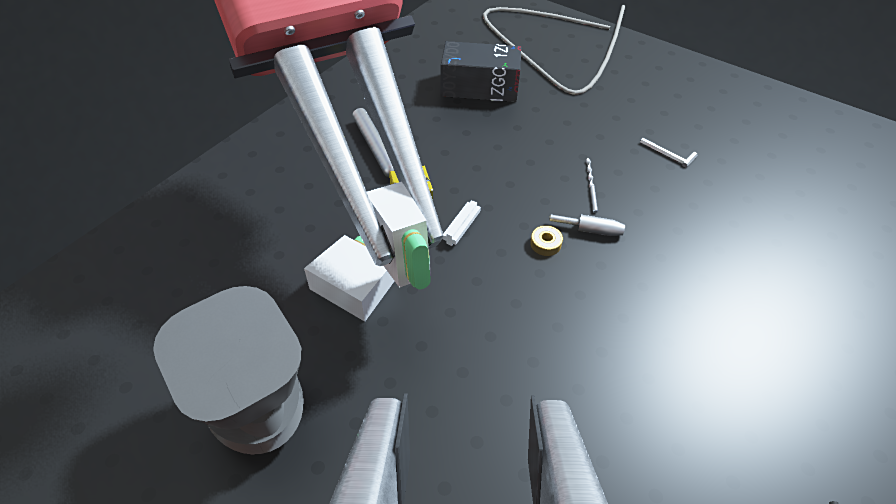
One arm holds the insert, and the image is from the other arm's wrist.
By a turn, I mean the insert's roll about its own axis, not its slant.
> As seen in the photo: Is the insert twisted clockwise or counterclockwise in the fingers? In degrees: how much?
1° clockwise
